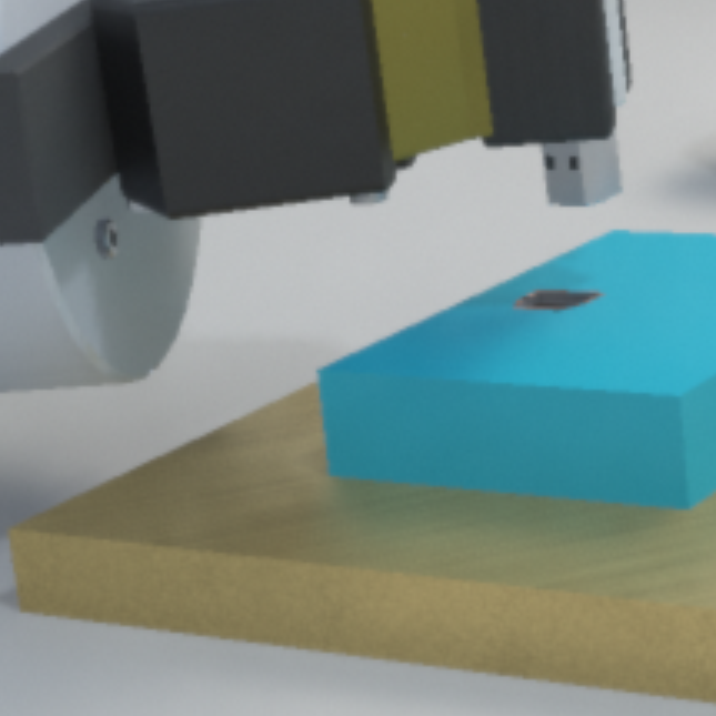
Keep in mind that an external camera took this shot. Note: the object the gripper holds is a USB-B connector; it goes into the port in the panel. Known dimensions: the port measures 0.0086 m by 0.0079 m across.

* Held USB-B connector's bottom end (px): [581, 198]
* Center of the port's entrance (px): [554, 300]
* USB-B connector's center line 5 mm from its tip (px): [577, 161]
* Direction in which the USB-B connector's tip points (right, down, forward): [0.10, 0.95, 0.30]
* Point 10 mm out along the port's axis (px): [548, 224]
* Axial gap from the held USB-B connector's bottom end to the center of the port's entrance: 13 mm
